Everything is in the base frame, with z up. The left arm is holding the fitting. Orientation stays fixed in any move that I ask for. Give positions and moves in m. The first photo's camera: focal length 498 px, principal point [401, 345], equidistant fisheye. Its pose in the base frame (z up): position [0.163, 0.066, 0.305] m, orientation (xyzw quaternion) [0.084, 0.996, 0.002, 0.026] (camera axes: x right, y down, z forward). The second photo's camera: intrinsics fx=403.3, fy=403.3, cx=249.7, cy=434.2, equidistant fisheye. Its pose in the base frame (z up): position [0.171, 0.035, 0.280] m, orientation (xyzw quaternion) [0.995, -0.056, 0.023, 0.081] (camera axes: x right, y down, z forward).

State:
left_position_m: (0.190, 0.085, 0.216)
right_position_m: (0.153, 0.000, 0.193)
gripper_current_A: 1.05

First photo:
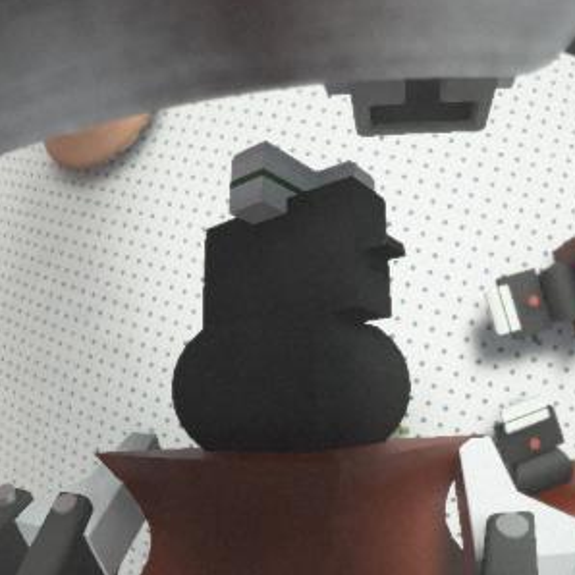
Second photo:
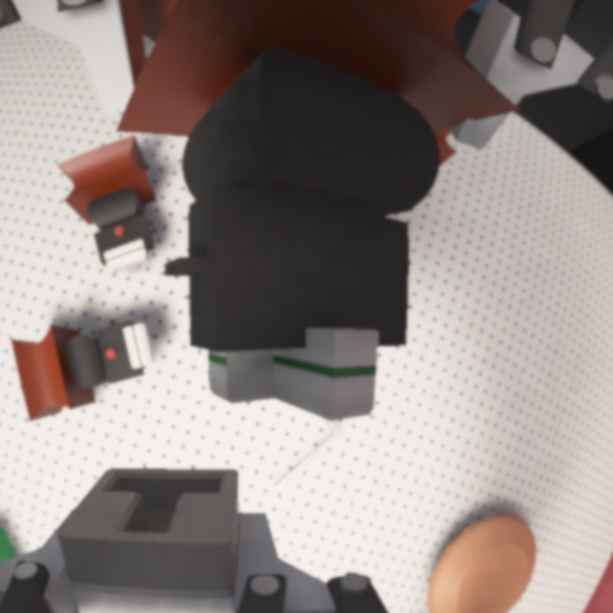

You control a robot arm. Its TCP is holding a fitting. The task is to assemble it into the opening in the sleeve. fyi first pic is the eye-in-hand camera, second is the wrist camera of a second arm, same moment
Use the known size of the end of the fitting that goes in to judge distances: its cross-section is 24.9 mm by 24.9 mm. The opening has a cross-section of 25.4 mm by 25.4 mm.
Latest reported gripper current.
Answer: 1.05 A

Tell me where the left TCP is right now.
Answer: (0.190, 0.085, 0.216)

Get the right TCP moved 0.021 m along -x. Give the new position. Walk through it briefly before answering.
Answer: Now at (0.153, 0.000, 0.193)
Move by (-0.021, 0.000, 0.000)
x: 0.153 - 0.021 = 0.132
y: 0.000 + 0.000 = 0.000
z: 0.193 + 0.000 = 0.193
Answer: (0.132, 0.000, 0.193)

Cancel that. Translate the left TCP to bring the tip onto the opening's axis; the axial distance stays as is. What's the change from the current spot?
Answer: (-0.028, 0.004, -0.010)
